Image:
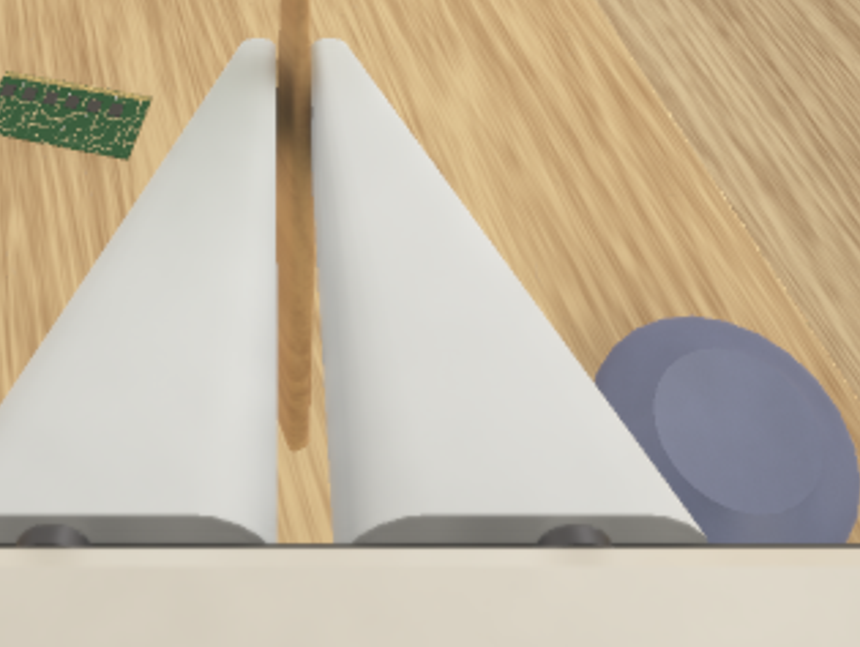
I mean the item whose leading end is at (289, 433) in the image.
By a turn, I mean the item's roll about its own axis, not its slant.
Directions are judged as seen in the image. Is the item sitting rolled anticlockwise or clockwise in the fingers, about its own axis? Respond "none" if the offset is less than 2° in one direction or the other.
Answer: Anticlockwise
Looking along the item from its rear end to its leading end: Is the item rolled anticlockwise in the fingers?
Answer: Yes
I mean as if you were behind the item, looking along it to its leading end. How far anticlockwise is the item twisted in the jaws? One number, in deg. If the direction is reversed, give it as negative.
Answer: 18
